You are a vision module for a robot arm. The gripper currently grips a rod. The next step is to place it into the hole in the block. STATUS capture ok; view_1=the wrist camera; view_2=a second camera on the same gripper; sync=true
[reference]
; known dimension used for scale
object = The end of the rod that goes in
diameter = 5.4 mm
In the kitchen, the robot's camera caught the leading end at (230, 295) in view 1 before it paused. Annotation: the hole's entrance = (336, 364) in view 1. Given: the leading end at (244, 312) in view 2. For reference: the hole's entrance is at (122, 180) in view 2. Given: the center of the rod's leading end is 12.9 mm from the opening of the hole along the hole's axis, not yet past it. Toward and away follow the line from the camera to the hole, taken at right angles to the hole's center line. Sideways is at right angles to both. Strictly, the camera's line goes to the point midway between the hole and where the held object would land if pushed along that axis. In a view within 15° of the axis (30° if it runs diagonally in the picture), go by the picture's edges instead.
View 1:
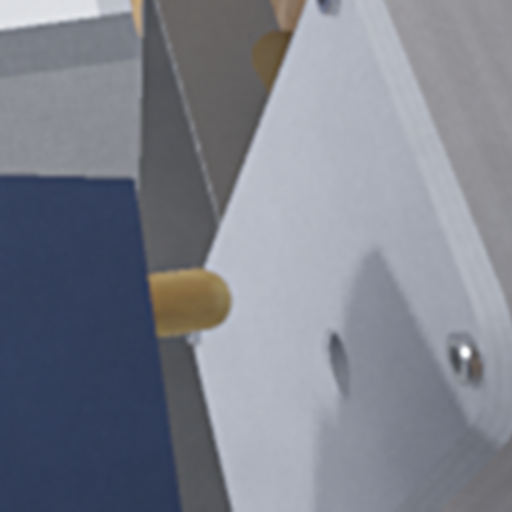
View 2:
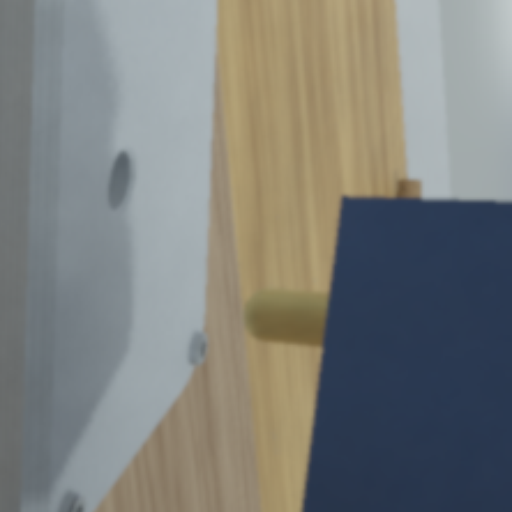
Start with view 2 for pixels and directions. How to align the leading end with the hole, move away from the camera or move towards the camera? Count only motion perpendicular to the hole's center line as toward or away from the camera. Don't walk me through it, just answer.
towards
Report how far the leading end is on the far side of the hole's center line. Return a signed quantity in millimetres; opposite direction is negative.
7.7
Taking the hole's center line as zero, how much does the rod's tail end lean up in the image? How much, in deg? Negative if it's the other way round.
1
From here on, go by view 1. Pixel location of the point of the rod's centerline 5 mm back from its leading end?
(178, 302)
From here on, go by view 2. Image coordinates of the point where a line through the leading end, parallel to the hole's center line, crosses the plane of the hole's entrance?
(128, 298)
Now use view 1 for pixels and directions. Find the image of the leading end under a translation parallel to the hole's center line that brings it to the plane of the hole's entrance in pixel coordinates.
(363, 281)
